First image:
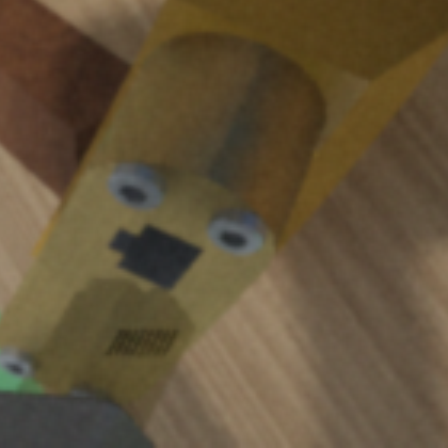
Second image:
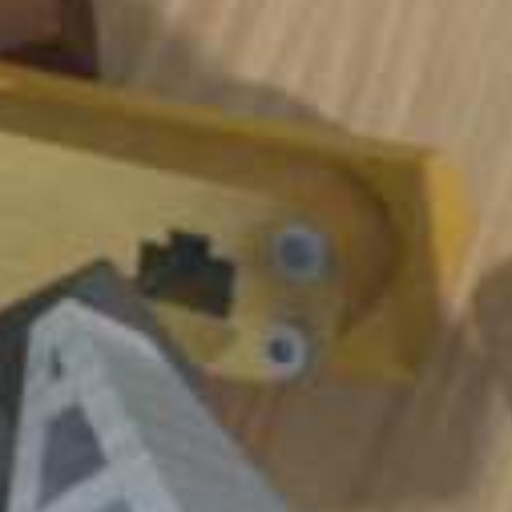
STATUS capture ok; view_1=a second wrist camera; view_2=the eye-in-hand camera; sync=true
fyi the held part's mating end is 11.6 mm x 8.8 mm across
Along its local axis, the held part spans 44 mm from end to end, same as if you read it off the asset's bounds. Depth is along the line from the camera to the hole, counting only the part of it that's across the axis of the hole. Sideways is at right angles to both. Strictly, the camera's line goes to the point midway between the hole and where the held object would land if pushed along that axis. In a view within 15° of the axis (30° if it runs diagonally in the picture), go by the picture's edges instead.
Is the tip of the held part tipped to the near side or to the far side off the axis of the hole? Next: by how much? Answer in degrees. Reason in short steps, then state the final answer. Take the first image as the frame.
If it were straight, the held part would be seen about 64° from end-on
It's seen about 61° from end-on
Its back end leans 64 - 61 = 3° to the near side, so its tip points to the far side
Answer: 3° to the far side

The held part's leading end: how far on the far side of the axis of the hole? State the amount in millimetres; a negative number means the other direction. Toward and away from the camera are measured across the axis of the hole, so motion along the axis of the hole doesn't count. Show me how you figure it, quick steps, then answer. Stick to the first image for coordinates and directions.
The first image: tip at [136, 308], hole at [158, 258]
The second image: tip at [186, 311], hole at [184, 279]
Let g be the gap along the axis, d the offset away from the first image's camera, and s the offset to the right in the first image
s ≈ 0.3 mm
In the first image it looks 5.6 mm out along the axis: 0.88 g + 0.48 d = 5.6
In the second image it looks 3.1 mm across the axis (down is positive): -0.6 d + 0.8 s = 3.1
Solving: g = 9.0 mm, d = -4.8 mm
Answer: -4.8

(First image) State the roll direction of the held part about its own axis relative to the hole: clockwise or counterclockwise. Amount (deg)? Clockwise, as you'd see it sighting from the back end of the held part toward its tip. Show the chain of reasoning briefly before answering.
Across its tip, its midline runs from [92, 308] to [183, 307]
Matched to the hole, that would run from [120, 329] to [154, 285]
So it's rolled about 42° clockwise
Answer: 42° clockwise
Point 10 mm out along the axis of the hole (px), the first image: [121, 331]
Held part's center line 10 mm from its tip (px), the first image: [93, 384]
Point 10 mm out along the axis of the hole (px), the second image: [142, 304]
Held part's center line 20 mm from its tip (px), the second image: [99, 368]
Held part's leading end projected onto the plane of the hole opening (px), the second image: [223, 287]
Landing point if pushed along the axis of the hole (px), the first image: [171, 240]
